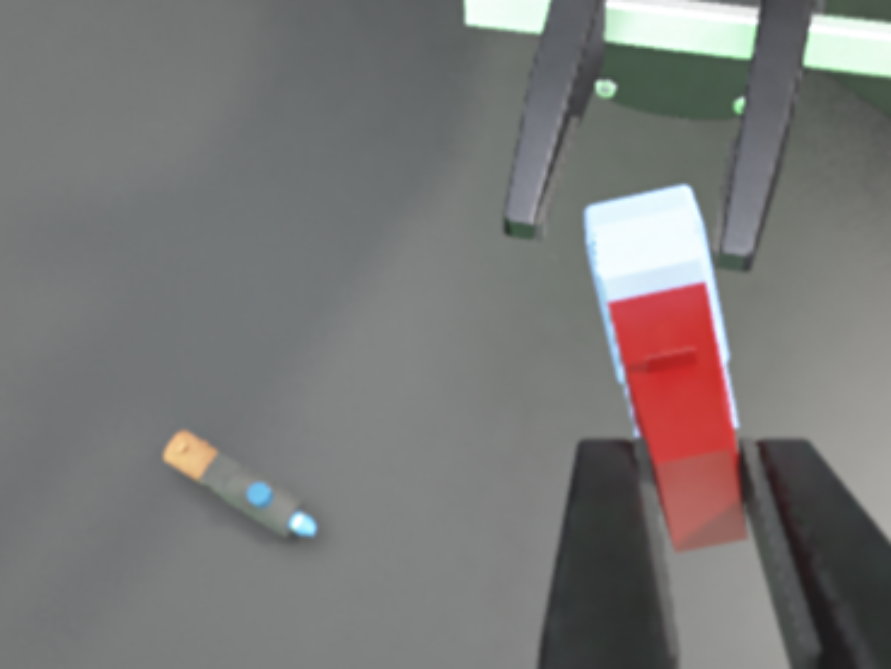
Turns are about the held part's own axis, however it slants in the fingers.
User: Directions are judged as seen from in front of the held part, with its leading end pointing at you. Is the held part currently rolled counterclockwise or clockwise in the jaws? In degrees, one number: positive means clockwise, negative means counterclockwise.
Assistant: 13
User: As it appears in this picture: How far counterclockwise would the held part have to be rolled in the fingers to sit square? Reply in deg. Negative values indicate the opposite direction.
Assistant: -13
